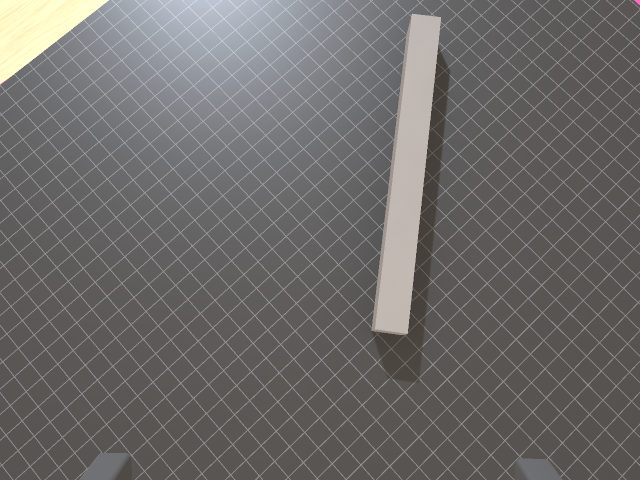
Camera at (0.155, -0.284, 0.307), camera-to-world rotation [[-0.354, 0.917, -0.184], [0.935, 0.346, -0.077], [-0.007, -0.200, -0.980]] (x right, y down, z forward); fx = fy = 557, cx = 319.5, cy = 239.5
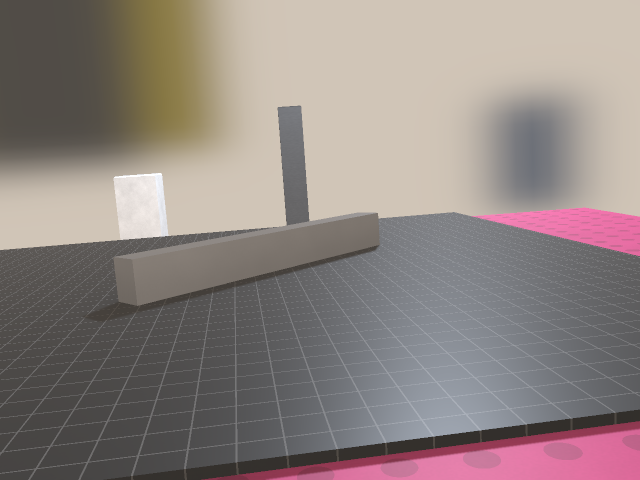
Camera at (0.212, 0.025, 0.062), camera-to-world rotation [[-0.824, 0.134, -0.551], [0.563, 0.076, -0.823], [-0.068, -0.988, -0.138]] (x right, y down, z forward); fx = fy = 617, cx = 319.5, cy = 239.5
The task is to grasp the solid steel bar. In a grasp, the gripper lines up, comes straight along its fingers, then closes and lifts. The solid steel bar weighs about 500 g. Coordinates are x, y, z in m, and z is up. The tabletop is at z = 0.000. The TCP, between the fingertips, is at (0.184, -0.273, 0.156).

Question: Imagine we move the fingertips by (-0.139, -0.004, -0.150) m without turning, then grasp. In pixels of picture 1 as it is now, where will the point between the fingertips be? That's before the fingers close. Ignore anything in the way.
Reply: (403, 171)

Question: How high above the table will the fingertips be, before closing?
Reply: 0.006 m

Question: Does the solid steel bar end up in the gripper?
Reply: Yes
